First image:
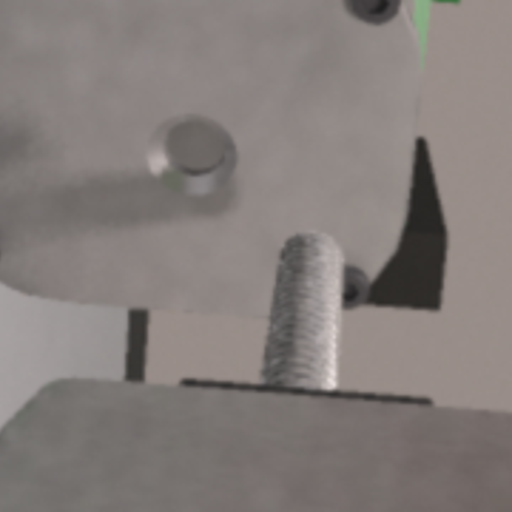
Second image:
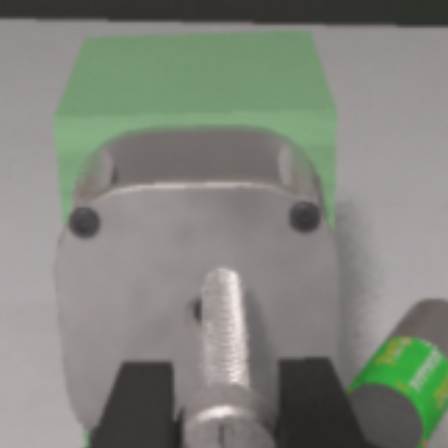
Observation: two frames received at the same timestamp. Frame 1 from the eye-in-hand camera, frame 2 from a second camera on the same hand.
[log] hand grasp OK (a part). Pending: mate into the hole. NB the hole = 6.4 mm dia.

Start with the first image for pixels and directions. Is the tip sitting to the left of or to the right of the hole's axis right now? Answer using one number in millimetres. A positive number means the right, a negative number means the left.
13.3

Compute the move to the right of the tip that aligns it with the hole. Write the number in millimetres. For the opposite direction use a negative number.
-13.3

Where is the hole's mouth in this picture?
(192, 155)

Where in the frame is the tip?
(311, 257)

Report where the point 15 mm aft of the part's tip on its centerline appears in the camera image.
(300, 368)

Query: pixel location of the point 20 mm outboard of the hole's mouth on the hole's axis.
(153, 269)

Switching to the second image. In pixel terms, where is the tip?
(223, 287)

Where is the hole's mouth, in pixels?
(213, 317)

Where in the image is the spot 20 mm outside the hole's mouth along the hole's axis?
(214, 392)

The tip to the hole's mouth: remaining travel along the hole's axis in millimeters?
13.9 mm

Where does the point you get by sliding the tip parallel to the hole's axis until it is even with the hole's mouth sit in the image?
(222, 241)

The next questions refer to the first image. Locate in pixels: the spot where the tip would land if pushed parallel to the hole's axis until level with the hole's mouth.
(319, 180)

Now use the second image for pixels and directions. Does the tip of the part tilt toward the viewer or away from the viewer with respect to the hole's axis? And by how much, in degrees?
0°
